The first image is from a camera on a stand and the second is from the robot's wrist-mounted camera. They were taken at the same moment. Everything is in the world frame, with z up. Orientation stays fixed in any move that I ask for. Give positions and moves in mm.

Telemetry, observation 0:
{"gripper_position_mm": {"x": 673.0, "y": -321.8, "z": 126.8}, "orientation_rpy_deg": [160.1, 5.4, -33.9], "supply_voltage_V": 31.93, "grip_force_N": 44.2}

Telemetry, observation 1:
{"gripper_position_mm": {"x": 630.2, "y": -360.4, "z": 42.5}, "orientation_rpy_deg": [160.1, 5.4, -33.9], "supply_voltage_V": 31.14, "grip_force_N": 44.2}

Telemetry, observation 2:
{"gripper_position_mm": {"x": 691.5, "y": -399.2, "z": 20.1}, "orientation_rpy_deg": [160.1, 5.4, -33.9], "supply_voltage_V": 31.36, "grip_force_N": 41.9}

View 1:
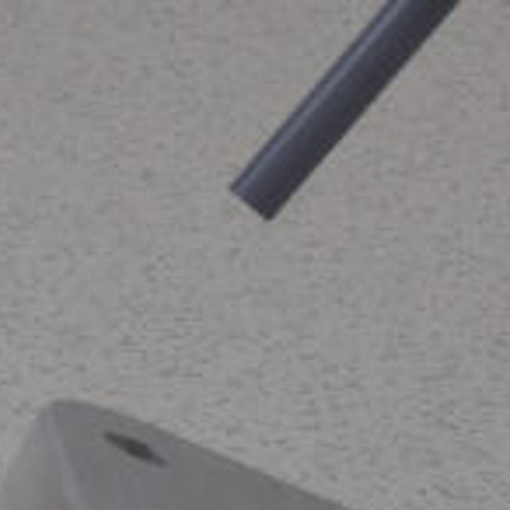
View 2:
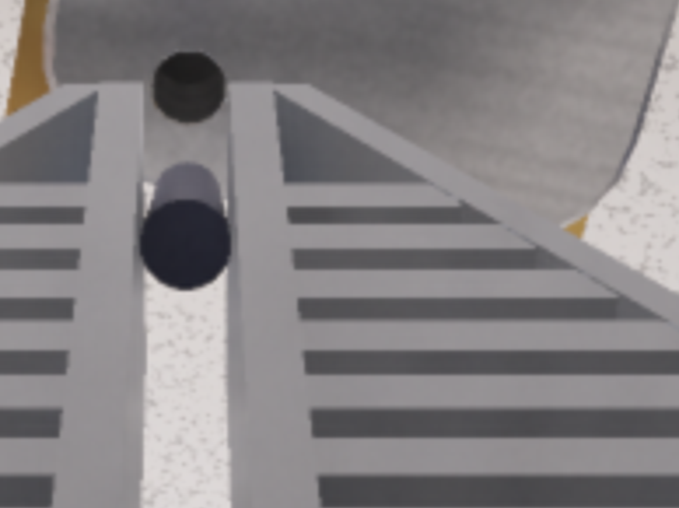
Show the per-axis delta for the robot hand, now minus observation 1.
{"x": 61.3, "y": -38.8, "z": -22.4}
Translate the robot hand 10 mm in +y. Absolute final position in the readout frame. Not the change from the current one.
{"x": 691.5, "y": -389.2, "z": 20.1}
